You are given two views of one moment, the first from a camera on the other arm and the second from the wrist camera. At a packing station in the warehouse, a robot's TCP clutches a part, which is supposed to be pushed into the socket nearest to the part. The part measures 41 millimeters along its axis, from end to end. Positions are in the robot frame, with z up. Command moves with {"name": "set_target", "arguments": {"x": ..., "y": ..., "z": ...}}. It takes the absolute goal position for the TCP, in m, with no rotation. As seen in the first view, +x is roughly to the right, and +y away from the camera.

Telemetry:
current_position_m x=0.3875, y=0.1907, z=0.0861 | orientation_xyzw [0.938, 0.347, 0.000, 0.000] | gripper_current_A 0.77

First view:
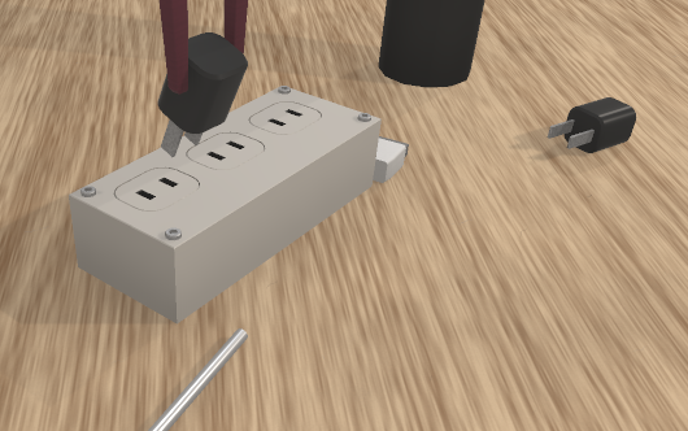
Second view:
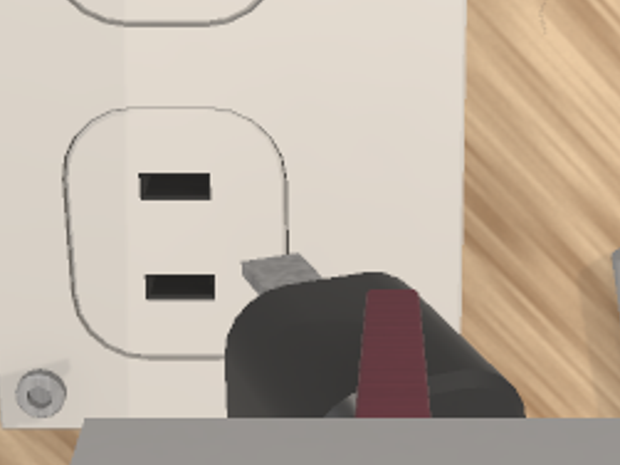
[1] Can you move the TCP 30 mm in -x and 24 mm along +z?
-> {"name": "set_target", "arguments": {"x": 0.3575, "y": 0.1907, "z": 0.1101}}
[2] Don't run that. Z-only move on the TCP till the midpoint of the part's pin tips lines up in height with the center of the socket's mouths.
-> {"name": "set_target", "arguments": {"x": 0.3875, "y": 0.1907, "z": 0.0639}}
